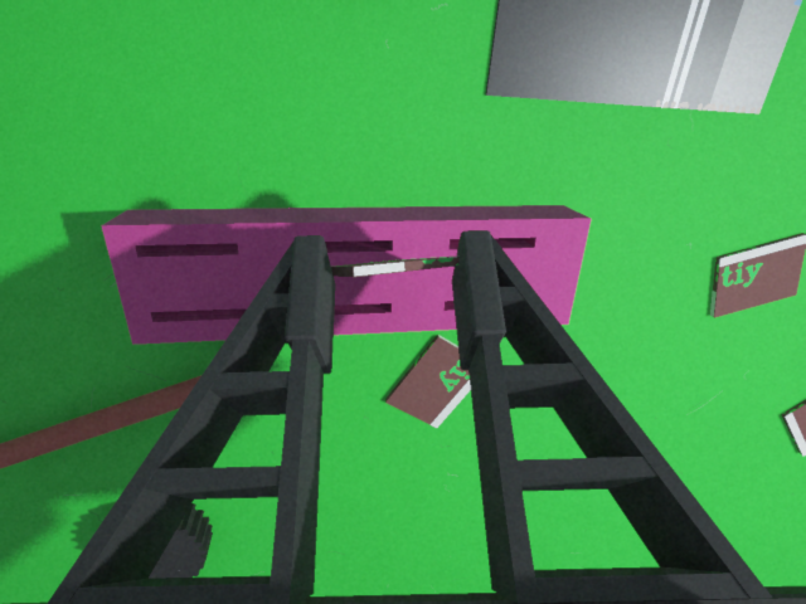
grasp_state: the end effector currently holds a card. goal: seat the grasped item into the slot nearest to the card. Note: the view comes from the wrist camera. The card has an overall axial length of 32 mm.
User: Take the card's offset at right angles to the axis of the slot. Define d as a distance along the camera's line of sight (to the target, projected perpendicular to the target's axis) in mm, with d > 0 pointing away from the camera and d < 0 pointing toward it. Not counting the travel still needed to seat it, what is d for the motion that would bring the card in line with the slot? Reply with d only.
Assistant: -5.3

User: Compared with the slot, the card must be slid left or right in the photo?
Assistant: Left

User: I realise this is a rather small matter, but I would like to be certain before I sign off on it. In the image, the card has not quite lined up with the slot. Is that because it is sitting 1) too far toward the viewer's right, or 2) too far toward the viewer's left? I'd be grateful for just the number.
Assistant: 1

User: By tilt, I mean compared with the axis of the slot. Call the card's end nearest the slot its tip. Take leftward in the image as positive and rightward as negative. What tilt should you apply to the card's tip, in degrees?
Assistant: -16.4°

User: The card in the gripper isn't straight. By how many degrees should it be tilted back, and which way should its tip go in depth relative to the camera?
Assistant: 18.4°, tip toward the camera

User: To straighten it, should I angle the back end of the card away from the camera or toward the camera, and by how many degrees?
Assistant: Away from the camera, 18.4 degrees

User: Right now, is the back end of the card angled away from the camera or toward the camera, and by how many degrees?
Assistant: Toward the camera, 18.4 degrees
